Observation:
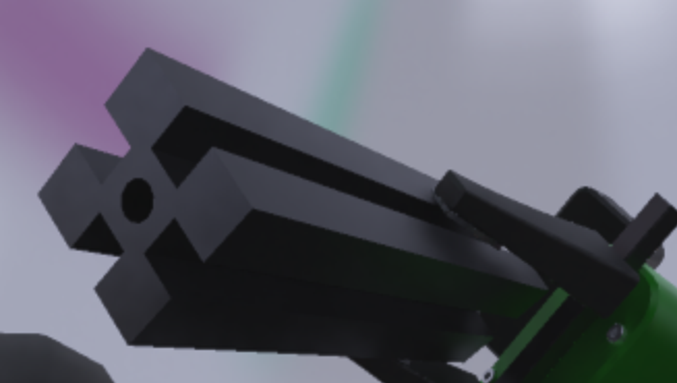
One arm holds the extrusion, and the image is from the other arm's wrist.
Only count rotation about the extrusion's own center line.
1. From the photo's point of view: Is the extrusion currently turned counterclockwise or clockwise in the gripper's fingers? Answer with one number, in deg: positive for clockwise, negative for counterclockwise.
10.5
